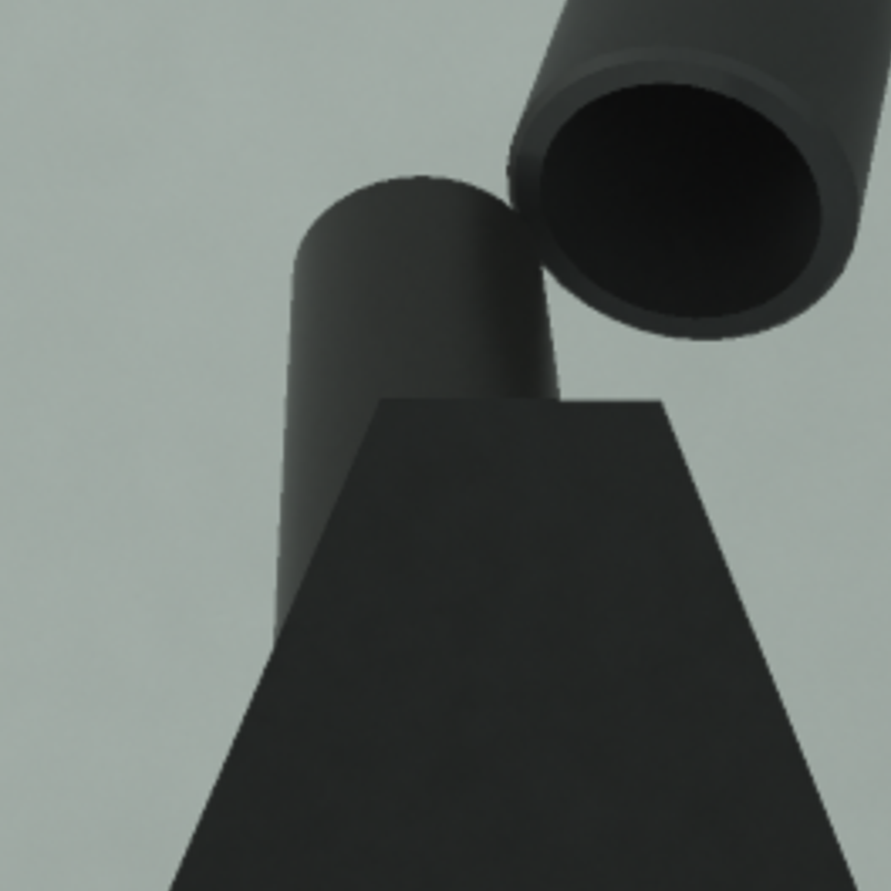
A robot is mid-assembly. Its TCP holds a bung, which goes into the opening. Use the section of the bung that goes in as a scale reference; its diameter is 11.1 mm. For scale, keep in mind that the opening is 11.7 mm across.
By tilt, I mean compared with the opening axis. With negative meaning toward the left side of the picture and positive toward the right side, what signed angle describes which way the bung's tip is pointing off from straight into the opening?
-15.6°
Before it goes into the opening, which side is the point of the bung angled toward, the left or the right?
It's angled toward the left.
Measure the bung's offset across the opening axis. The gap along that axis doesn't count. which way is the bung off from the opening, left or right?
left
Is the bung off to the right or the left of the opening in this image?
The left
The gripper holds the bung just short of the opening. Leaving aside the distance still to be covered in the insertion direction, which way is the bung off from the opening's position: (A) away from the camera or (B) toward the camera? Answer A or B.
A
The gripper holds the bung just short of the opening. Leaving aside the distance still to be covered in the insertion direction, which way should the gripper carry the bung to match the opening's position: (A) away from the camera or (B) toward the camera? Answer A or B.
B
